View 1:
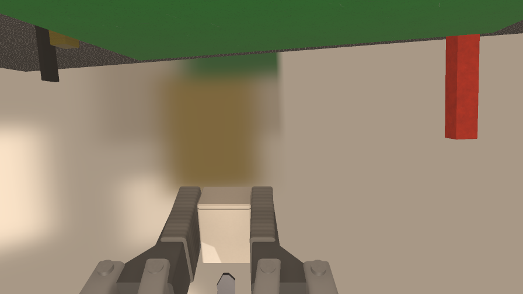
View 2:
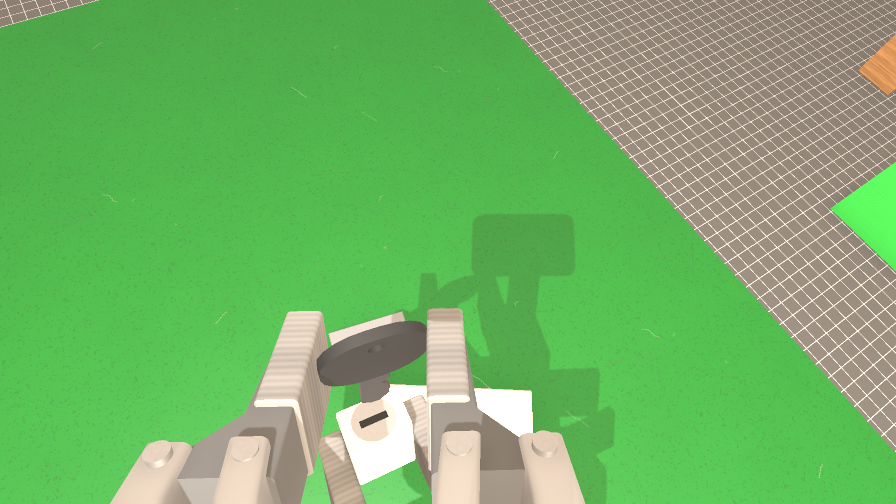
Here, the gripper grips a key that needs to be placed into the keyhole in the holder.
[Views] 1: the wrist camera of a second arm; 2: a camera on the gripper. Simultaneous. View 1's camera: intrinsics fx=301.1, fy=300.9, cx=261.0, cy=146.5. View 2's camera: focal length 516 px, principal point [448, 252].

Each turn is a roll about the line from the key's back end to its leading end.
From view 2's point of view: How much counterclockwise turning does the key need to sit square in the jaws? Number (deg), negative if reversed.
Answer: -20
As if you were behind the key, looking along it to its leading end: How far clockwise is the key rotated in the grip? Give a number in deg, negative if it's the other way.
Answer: -20
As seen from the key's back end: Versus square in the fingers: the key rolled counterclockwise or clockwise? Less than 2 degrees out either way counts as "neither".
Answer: Counterclockwise
